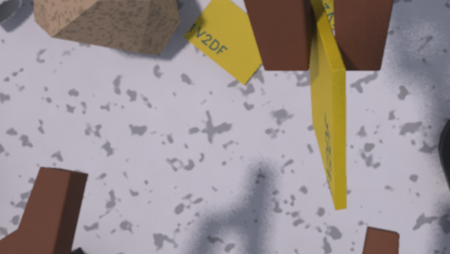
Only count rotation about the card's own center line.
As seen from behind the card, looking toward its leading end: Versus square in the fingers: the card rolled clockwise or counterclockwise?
Counterclockwise
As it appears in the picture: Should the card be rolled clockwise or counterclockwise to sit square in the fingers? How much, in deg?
13° clockwise
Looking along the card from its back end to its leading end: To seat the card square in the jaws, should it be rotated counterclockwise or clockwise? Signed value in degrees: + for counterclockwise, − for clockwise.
-13
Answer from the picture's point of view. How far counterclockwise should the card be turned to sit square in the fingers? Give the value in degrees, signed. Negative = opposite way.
-13
